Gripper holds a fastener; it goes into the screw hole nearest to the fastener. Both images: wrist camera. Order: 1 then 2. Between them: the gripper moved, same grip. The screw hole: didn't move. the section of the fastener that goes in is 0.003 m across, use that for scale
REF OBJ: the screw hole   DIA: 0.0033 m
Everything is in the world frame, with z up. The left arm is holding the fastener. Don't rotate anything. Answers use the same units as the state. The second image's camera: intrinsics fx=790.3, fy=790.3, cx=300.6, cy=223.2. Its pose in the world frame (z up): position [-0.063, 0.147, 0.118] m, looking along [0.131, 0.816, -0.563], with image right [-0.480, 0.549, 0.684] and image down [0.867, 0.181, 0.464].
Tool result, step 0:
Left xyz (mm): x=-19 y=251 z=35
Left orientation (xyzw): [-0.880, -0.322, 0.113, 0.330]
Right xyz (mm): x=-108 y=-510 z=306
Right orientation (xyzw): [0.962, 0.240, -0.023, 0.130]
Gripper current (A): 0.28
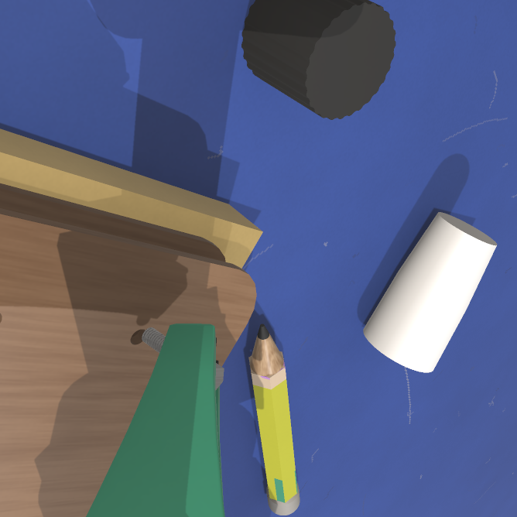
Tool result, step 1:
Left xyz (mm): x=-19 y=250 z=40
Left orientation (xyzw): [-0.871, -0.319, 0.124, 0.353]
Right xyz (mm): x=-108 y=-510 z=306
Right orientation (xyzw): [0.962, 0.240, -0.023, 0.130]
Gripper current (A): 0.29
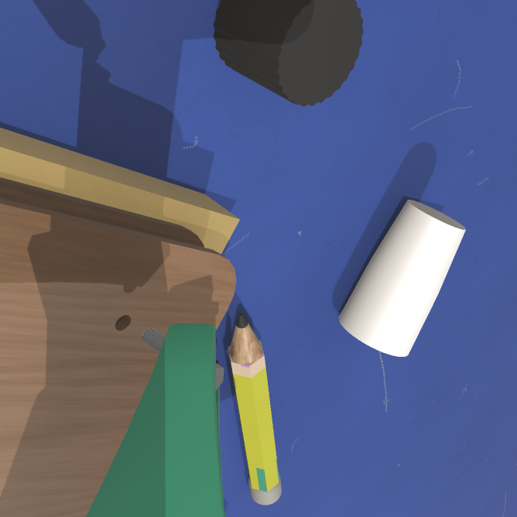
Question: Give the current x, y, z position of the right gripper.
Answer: x=-108 y=-510 z=306
